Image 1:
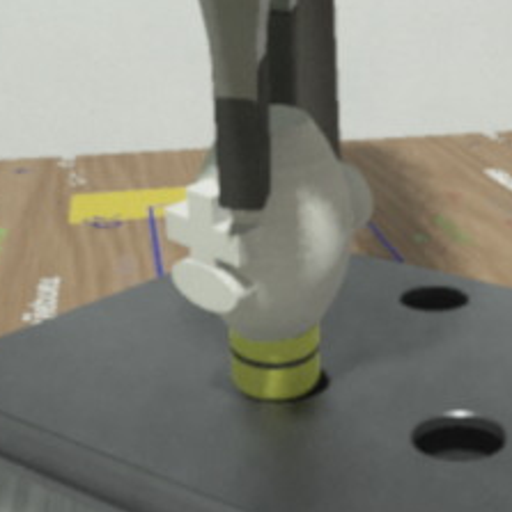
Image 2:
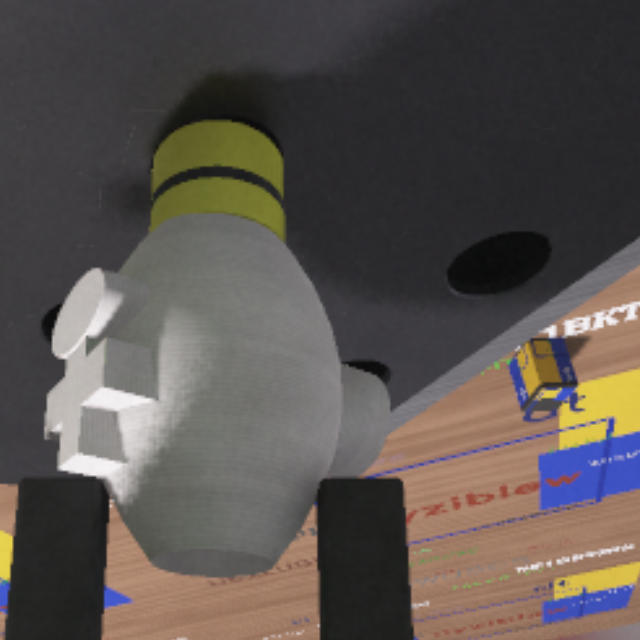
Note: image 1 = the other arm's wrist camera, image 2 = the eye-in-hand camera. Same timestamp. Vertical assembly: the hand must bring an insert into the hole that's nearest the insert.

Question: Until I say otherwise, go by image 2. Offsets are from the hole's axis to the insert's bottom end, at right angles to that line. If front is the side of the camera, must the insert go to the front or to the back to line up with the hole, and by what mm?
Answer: To the back, 2 mm.
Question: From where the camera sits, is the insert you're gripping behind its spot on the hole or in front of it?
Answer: In front
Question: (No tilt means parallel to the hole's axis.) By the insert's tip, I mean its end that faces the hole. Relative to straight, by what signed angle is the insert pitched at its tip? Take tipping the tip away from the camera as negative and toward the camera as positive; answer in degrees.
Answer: +4°
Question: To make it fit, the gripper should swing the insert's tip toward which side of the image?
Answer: Left
